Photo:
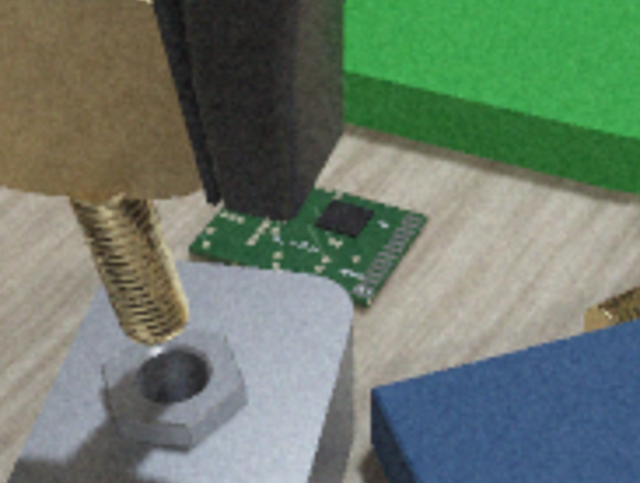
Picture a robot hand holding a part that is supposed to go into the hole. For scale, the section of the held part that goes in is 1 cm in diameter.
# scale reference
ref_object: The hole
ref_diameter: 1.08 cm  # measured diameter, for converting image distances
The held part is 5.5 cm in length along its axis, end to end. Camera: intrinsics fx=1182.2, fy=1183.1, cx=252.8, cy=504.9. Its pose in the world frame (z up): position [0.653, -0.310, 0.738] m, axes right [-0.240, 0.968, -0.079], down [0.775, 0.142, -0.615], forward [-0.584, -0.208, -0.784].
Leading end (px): (155, 319)
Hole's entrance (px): (171, 373)
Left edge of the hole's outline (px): (134, 380)
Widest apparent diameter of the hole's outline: 74 px
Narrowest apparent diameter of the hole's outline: 53 px
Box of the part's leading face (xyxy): [122, 292, 189, 346]
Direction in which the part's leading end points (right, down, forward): [0.17, 0.50, 0.85]
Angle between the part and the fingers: 0°
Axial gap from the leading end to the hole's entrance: 9.9 mm
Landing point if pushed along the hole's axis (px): (165, 369)
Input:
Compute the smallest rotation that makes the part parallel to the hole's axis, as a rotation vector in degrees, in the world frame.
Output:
[-3, -8, 0]
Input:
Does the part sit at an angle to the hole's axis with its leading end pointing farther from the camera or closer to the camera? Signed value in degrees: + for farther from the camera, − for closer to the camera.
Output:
6
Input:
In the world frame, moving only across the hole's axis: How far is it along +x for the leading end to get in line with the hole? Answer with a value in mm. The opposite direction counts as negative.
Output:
0.6
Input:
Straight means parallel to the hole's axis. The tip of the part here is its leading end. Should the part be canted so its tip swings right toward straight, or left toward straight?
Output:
Left
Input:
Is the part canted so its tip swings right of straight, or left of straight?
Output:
Right
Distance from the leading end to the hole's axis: 1.3 mm
